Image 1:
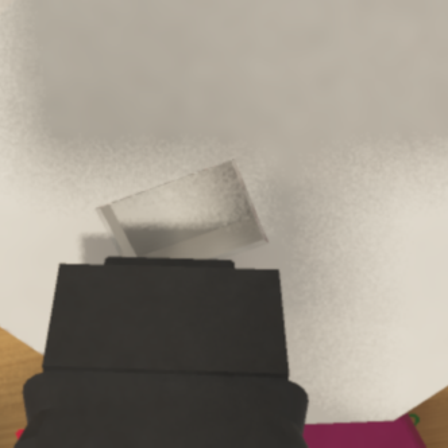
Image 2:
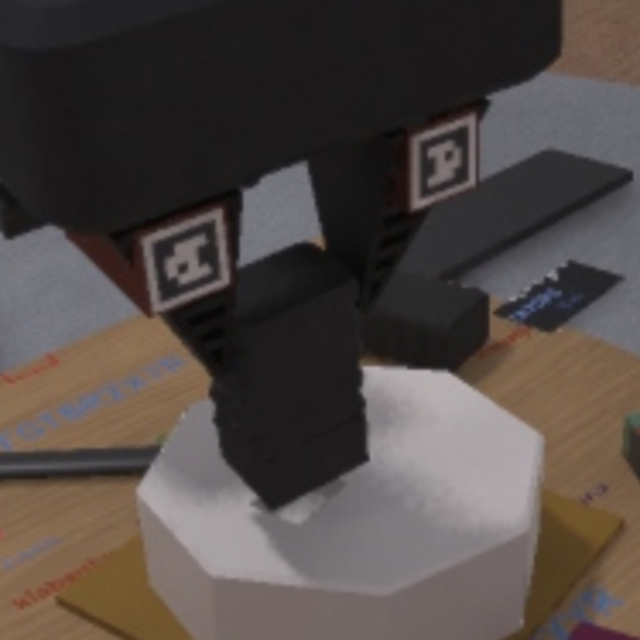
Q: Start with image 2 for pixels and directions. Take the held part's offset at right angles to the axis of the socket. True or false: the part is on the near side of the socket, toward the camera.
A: True
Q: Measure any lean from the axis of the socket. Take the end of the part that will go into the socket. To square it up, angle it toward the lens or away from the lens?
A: Toward the lens
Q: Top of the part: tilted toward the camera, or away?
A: Toward
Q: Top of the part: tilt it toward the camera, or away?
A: Away
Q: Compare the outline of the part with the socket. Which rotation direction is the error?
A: Clockwise
